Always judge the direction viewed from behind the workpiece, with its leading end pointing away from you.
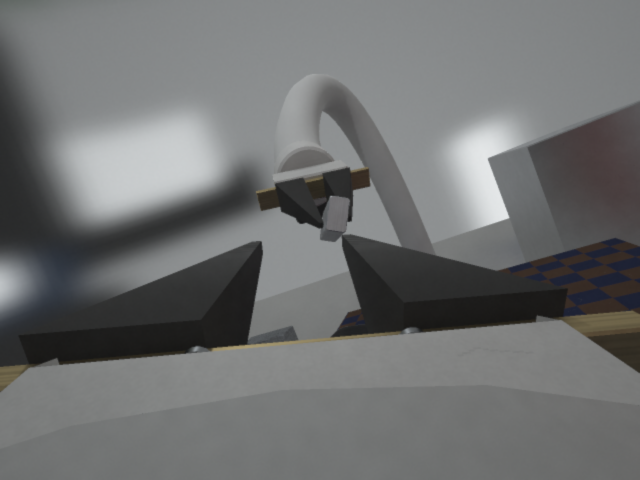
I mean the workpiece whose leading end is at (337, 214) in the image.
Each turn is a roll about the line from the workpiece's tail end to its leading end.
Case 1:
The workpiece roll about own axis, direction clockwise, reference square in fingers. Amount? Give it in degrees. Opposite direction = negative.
-22
